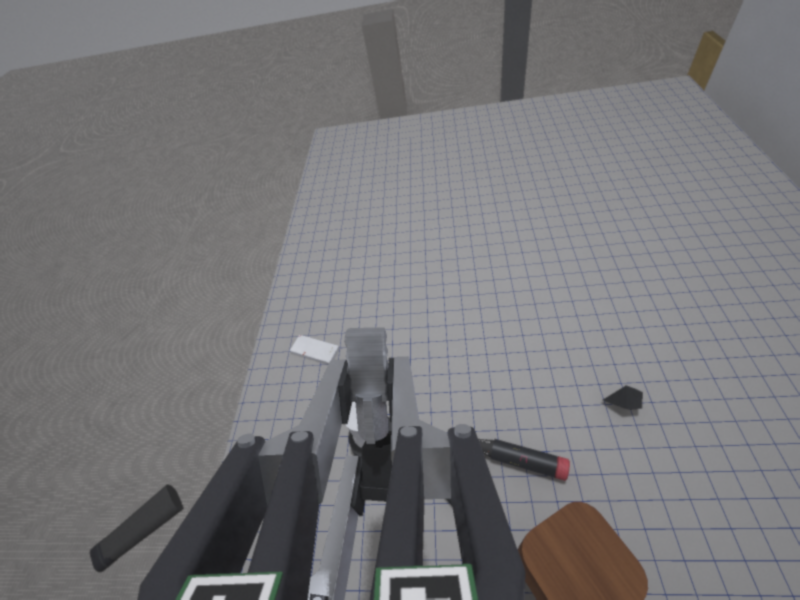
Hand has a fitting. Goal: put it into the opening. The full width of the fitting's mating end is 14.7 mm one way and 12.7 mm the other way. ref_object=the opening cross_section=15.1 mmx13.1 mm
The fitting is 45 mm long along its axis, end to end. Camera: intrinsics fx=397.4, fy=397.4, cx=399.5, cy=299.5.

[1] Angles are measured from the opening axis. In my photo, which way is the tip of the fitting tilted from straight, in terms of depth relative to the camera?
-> Away from the camera

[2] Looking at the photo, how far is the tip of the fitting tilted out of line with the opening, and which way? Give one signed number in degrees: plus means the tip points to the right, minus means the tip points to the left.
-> 2°

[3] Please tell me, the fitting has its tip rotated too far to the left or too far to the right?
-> Too far to the right.

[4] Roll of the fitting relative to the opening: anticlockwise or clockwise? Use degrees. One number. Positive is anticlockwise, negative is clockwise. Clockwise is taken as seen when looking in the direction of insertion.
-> 6

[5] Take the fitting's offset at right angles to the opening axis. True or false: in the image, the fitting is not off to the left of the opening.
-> False

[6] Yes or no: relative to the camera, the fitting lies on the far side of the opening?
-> No

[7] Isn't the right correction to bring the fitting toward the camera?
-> No

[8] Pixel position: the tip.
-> (373, 432)

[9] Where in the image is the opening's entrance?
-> (382, 439)

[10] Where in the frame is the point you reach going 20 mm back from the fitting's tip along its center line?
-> (369, 389)

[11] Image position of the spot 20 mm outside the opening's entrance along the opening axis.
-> (380, 398)

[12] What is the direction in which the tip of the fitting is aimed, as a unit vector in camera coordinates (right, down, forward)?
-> [0.05, 0.96, 0.28]

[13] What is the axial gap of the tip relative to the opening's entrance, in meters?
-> 0.0126 m

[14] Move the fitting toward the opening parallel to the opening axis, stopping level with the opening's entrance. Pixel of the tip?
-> (374, 460)

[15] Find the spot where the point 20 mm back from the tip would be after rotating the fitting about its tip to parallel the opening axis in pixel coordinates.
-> (371, 385)

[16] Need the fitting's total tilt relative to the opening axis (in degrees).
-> 11 degrees
